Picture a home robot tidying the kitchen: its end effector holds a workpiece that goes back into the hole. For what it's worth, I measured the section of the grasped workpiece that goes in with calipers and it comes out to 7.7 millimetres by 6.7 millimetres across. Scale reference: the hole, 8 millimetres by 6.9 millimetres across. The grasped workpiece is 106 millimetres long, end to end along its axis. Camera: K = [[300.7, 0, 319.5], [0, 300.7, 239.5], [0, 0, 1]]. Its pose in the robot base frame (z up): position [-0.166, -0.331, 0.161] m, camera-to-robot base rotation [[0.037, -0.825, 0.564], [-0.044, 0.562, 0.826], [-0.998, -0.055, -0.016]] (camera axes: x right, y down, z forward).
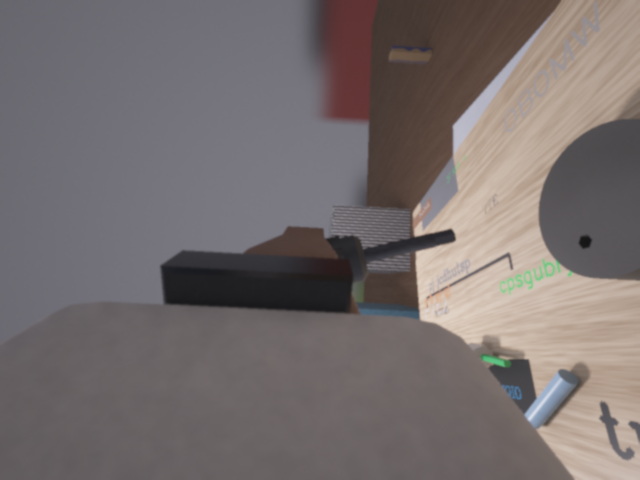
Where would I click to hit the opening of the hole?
[585, 241]

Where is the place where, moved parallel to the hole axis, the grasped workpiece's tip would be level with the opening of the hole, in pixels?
[584, 242]

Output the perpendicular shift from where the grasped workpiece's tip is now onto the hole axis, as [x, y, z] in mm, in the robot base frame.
[0.2, -0.6, 0.0]

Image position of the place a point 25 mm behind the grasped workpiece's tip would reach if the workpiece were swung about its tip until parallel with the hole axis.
[404, 232]

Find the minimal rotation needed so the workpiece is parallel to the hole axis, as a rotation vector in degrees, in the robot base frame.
[14, 11, 0]

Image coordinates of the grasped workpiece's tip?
[453, 235]

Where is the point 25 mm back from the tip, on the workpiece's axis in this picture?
[404, 246]

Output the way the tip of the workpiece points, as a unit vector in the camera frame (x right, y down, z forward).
[0.97, -0.23, -0.09]

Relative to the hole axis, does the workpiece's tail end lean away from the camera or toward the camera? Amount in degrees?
5° away

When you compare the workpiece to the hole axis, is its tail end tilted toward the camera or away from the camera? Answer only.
away

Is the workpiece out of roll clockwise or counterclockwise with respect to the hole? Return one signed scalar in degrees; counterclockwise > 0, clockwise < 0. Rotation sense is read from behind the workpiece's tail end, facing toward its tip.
0

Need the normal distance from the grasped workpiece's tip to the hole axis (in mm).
1
